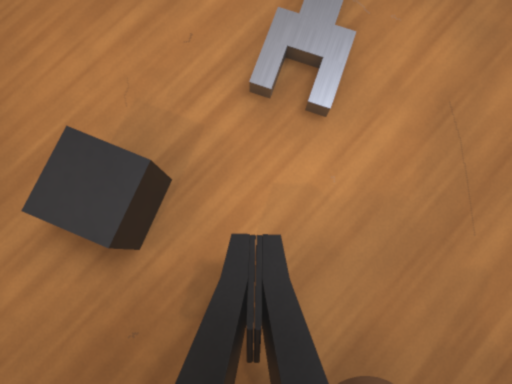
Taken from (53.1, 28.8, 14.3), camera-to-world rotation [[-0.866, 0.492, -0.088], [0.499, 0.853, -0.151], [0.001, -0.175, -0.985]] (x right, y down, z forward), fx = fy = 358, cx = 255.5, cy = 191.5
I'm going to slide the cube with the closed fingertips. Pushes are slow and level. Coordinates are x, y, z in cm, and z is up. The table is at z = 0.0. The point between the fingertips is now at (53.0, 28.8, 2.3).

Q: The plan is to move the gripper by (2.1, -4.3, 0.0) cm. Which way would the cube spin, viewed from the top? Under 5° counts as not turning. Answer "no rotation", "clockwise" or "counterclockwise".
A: counterclockwise

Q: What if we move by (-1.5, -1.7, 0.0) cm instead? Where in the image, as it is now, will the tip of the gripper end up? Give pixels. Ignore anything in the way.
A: (268, 188)

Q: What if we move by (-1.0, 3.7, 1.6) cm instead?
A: (356, 354)

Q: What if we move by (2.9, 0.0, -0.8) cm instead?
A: (183, 297)
